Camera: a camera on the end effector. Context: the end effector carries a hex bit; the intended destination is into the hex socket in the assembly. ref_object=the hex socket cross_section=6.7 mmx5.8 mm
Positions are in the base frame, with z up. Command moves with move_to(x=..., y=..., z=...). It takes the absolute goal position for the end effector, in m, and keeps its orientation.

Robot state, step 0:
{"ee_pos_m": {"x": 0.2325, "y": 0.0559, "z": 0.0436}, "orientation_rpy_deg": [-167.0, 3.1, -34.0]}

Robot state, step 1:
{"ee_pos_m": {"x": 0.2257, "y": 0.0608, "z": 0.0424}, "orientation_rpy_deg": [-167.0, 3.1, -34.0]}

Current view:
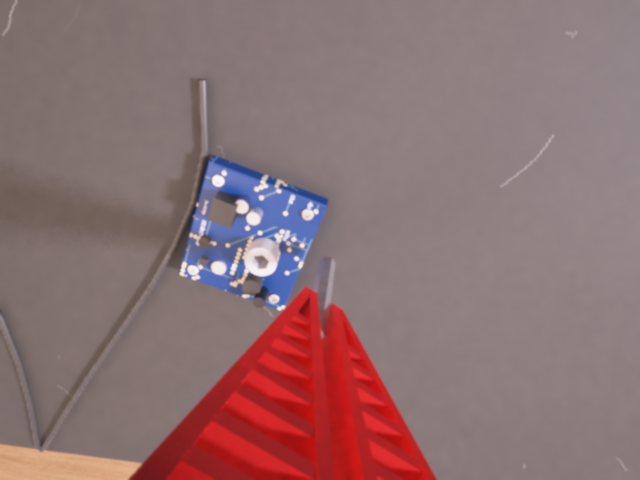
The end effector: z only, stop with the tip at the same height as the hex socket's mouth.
move_to(x=0.2257, y=0.0608, z=0.0413)
